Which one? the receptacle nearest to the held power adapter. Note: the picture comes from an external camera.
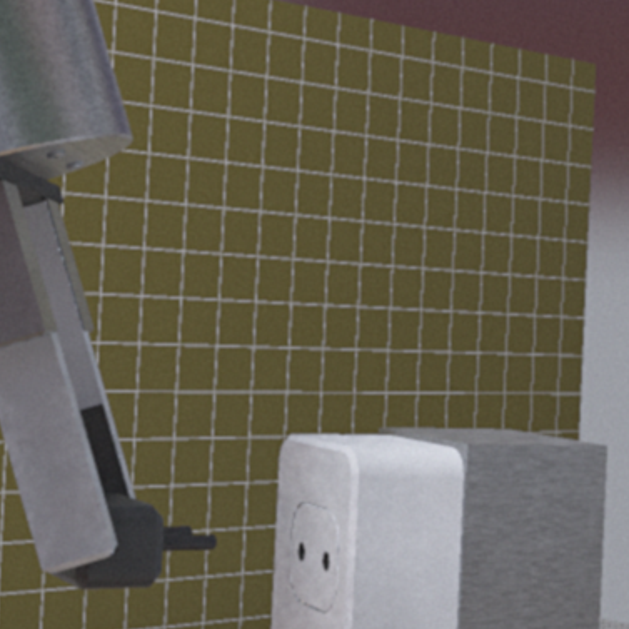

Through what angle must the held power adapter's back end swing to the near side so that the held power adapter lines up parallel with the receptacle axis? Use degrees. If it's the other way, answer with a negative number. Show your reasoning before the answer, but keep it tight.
Tip at (202, 537)
20 mm back along its center line: (134, 539)
If it were straight, that would be at (133, 538)
The difference has a component of 0.9 px to the near side
At about 1.04 px/mm, that's 0.9 / 1.04 = 0.9 mm
Its back end leans asin(0.9 / 20) = 3° that way, so its tip points to the far side
=> -3

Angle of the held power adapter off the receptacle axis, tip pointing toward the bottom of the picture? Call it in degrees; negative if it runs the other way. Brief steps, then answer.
Tip at (202, 537)
20 mm back along its center line: (134, 539)
If it were straight, that would be at (133, 538)
The difference has a component of 0.4 px toward the bottom of the picture
At about 3.62 px/mm, that's 0.4 / 3.62 = 0.1 mm
Its back end leans asin(0.1 / 20) = 0° that way
=> 0

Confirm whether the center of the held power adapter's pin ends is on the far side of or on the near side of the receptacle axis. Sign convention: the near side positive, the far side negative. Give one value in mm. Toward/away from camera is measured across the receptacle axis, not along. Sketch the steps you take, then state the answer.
Tip at (202, 537), receptacle at (313, 556)
Gap along the axis ≈ 32.7 mm
Pushed straight in, it lands at (309, 536)
Its miss has a component of 4.3 px to the far side
Scale that way ≈ 1.3 px/mm
Offset = 4.3 / 1.3 = 3.3 mm
=> -3.3
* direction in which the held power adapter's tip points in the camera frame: [0.87, 0.05, 0.48]
